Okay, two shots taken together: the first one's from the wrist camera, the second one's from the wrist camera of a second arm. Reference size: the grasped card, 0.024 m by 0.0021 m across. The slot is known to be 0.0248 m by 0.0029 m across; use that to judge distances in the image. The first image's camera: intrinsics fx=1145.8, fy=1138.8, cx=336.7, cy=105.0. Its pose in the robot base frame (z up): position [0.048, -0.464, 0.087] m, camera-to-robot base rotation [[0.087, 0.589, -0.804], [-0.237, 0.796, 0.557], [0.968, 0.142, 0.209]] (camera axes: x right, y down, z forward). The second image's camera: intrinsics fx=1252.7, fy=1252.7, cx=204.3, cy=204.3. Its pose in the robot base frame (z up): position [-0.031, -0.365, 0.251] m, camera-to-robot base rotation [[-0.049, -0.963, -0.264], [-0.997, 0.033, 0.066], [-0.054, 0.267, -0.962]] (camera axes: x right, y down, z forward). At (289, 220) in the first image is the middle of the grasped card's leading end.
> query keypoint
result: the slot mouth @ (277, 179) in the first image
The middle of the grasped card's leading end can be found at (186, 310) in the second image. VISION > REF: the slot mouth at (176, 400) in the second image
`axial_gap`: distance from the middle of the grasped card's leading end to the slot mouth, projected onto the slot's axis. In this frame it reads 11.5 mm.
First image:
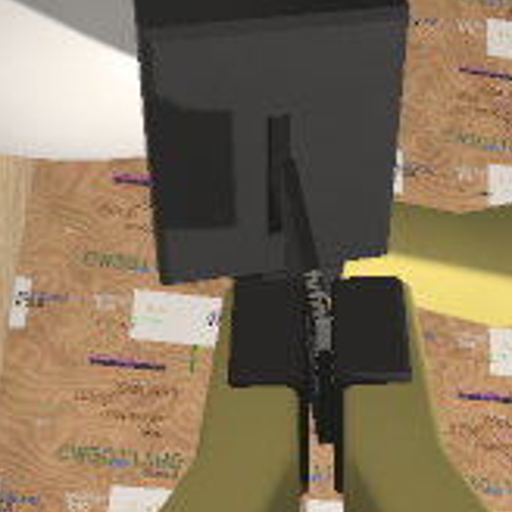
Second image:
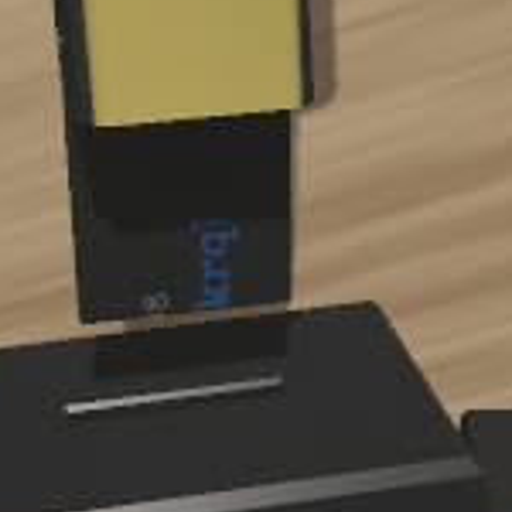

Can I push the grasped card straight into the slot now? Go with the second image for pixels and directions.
No. Swing the grasped card's rear end 3° to the near side, pivoting on its leading end. Turn it 2° clockwise, as seen from its rear end. Move the grasped card 1.8 mm left. Then guide it straight in.
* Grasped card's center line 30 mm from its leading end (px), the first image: (322, 374)
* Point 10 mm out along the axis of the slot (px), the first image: (288, 222)
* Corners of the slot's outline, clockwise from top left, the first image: (267, 119), (286, 117), (285, 234), (267, 237)
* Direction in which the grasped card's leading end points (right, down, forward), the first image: [-0.17, -0.58, 0.79]
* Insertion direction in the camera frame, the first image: [-0.22, -0.60, 0.77]
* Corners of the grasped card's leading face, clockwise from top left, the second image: (78, 318), (287, 294), (291, 301), (80, 326)
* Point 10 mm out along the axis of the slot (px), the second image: (170, 324)
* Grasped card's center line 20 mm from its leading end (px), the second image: (178, 140)
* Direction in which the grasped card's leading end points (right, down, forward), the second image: [0.03, 0.94, 0.35]
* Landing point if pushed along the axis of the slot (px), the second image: (192, 397)
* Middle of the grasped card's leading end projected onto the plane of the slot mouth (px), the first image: (275, 171)

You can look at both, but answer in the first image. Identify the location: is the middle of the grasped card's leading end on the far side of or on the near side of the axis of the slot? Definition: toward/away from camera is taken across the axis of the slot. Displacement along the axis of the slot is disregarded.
Near side
